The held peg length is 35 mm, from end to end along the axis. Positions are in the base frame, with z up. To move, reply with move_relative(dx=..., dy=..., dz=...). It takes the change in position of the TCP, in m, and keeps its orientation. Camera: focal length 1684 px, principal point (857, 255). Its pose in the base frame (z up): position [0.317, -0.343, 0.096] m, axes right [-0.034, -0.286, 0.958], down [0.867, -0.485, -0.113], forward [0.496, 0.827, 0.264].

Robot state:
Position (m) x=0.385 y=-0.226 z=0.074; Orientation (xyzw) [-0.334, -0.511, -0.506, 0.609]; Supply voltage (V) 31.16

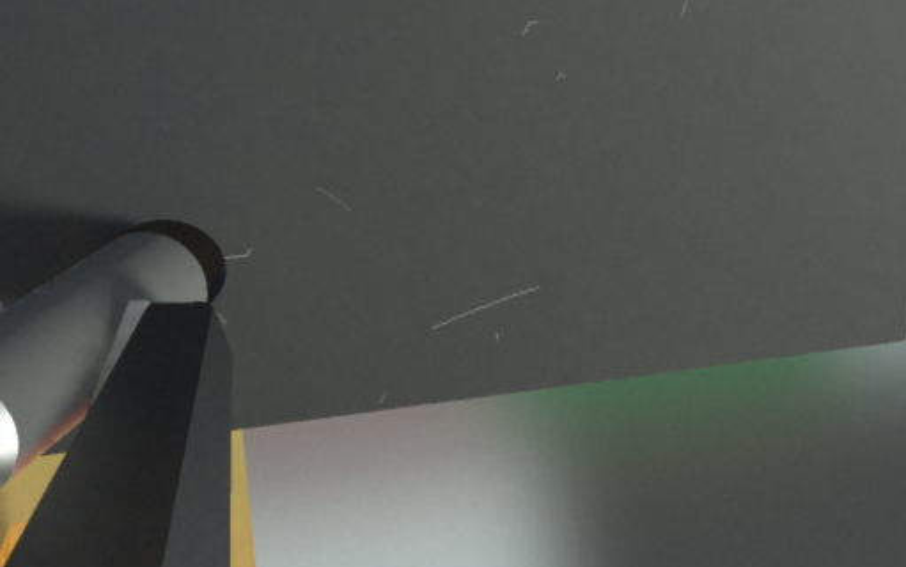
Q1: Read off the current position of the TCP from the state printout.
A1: x=0.385 y=-0.226 z=0.074
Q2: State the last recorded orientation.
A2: [-0.334, -0.511, -0.506, 0.609]
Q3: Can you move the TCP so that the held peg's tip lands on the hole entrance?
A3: move_relative(dx=0.000, dy=0.002, dz=0.001)
